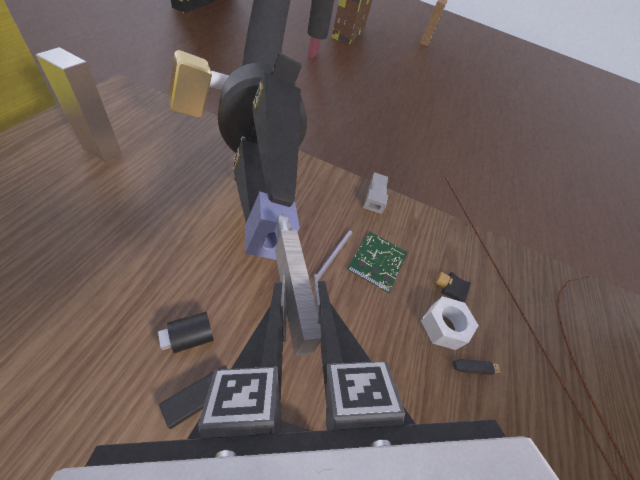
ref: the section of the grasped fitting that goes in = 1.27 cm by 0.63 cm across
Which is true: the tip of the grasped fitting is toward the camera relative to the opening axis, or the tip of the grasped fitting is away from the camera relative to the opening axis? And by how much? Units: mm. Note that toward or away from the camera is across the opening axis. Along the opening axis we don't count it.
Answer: toward, 18.0 mm
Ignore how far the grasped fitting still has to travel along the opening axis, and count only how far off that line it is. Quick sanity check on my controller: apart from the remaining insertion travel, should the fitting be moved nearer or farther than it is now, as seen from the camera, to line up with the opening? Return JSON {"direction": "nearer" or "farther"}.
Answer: {"direction": "farther"}
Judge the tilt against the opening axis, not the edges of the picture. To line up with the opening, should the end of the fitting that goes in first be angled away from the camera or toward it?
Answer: away
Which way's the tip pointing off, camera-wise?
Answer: Toward the camera.
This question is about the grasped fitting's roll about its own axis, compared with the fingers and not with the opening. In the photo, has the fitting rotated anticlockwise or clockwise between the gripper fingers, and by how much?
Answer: It has rotated 15° clockwise between the fingers.
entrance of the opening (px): [271, 241]
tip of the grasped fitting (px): [280, 218]
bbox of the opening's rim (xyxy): [263, 233, 279, 249]
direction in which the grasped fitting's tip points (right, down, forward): [-0.23, -0.77, 0.59]
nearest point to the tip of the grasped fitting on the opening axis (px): [271, 242]
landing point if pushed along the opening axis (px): [280, 217]
